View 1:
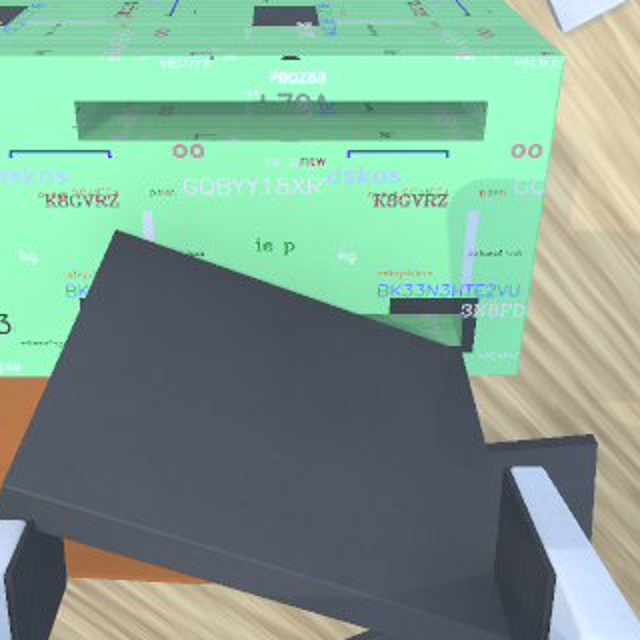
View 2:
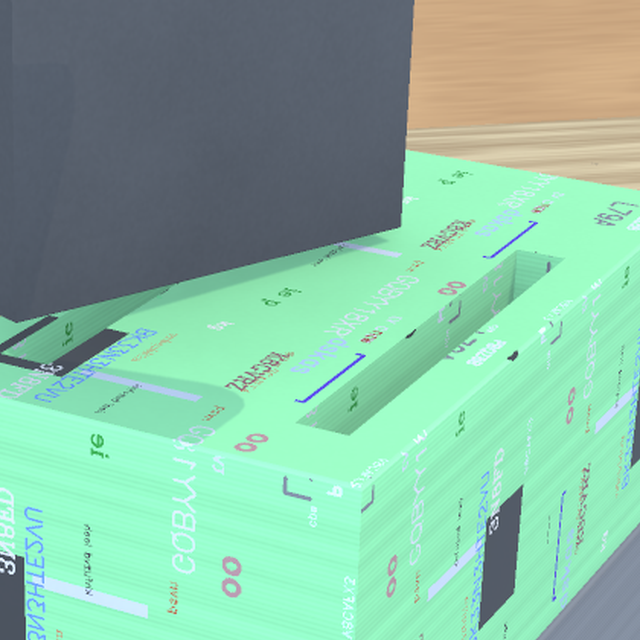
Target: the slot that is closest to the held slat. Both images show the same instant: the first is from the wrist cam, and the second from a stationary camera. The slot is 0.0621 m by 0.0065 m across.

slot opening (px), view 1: [281, 330]
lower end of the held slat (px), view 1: [288, 303]
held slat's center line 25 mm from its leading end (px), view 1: [283, 400]
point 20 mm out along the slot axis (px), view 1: [281, 404]
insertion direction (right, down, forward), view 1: [0.00, -0.44, 0.90]
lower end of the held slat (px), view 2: [206, 267]
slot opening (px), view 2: [160, 275]
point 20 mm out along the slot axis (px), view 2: [161, 118]
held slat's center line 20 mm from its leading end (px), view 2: [210, 105]
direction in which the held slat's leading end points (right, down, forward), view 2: [-0.01, 0.91, 0.42]
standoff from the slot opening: 2.7 mm
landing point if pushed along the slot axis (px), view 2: [206, 288]
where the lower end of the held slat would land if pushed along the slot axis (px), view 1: [287, 294]
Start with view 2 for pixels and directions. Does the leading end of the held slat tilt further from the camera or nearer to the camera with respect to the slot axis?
nearer
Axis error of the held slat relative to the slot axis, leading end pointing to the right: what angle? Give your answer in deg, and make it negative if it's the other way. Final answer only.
0
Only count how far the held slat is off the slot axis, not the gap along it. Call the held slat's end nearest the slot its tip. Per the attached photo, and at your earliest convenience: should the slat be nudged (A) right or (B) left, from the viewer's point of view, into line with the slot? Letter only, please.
B
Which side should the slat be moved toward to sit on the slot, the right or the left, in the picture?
left
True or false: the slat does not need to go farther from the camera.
False
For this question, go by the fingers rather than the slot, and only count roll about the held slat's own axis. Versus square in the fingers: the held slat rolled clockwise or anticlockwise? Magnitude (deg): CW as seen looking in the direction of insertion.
21 degrees clockwise
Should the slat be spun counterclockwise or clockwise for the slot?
Counterclockwise
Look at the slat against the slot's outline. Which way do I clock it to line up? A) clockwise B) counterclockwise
B
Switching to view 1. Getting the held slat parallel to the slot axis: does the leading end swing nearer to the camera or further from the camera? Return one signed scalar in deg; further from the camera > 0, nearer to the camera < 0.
1
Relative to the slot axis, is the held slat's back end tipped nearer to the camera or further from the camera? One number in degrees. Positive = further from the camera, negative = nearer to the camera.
1
